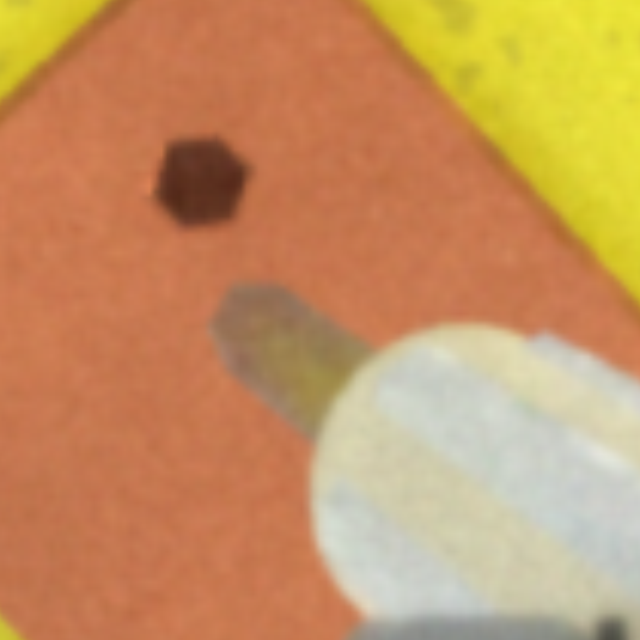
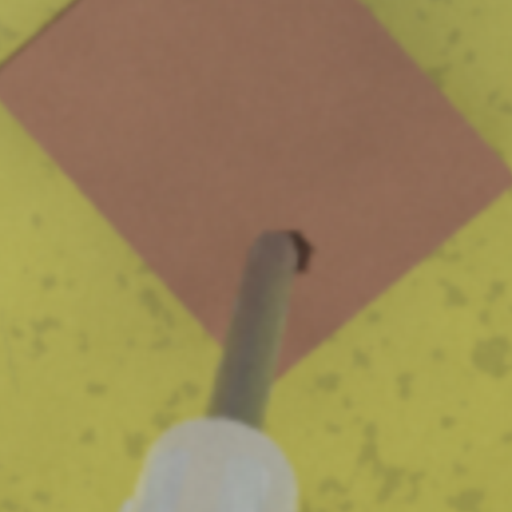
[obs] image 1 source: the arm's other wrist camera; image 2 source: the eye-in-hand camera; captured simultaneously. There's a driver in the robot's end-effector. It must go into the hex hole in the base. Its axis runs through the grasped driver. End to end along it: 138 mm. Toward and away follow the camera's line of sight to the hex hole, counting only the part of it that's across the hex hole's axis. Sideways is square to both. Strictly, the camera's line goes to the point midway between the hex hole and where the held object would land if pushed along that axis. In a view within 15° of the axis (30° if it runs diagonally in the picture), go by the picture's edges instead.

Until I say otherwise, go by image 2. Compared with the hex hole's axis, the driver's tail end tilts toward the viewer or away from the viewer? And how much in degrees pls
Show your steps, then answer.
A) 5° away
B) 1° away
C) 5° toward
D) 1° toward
Tip at x=273, y=250
50 mm back along its center line: x=231, y=432
If it were straight, that would be at x=318, y=364
The difference has a component of 39.1 px away from the viewer
At about 8.69 px/mm, that's 39.1 / 8.69 = 4.5 mm
Its tail end leans asin(4.5 / 50) = 5° that way, so its tip points toward the viewer
Answer: A

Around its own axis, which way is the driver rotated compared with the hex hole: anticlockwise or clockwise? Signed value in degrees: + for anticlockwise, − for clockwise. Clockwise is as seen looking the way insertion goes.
-18

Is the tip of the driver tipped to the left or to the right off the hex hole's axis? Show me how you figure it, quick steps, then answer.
Tip at x=273, y=250
50 mm back along its center line: x=231, y=432
If it were straight, that would be at x=318, y=364
The difference has a component of 106.2 px to the left
At about 8.95 px/mm, that's 106.2 / 8.95 = 11.9 mm
Its tail end leans asin(11.9 / 50) = 14° that way, so its tip points to the right
Answer: Right

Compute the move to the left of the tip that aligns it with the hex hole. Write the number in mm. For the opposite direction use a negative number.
-1.7

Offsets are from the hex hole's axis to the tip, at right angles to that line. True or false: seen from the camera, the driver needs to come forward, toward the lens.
False

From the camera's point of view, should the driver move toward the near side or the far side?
Toward the far side.
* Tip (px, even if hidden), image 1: x=251, y=326
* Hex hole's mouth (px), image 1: x=200, y=184
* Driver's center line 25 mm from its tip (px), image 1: x=323, y=380
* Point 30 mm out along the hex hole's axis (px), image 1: x=192, y=314
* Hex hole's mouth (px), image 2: x=288, y=253
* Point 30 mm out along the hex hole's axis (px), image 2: x=312, y=311
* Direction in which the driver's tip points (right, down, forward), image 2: [0.26, -0.29, 0.92]
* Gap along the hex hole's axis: 17.8 mm
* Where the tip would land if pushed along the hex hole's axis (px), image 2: x=262, y=220
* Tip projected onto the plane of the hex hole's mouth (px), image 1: x=252, y=248
